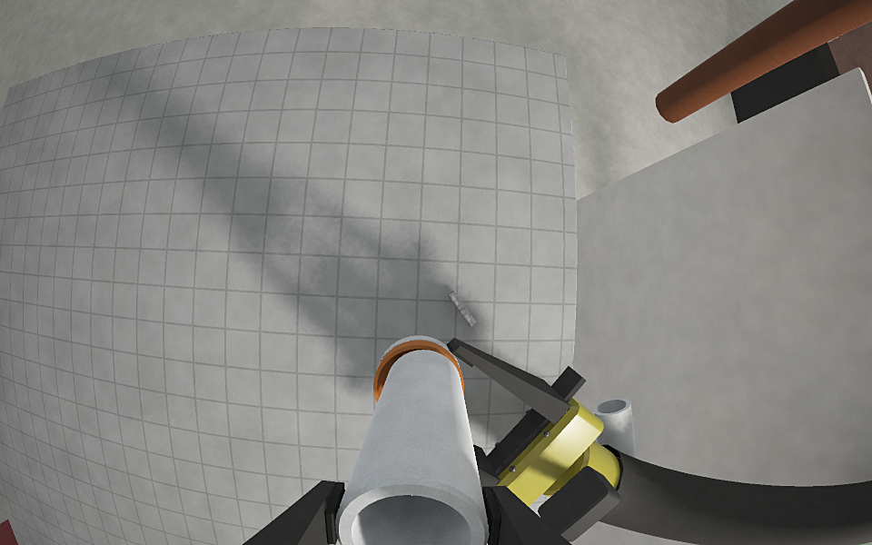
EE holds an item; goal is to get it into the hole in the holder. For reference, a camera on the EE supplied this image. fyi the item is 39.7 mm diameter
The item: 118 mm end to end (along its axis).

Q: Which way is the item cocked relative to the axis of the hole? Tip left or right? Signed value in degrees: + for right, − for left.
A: +2.2
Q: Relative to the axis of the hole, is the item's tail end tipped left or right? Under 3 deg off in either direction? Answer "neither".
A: neither
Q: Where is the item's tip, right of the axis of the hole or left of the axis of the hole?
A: right
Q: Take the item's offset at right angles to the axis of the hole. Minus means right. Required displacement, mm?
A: 2.7 mm
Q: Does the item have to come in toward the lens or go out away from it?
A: out
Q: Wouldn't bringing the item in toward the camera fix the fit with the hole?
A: No
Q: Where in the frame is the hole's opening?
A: (418, 388)
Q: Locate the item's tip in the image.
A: (423, 385)
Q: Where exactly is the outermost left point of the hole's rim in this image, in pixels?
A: (377, 388)
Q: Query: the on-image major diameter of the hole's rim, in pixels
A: 83
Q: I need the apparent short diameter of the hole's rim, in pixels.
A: 76
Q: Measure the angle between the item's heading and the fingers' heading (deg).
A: 6.6
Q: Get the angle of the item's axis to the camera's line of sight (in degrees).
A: 20.6
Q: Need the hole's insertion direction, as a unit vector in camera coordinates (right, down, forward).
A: [-0.04, -0.07, 1.00]
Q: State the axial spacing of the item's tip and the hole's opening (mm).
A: 2.5
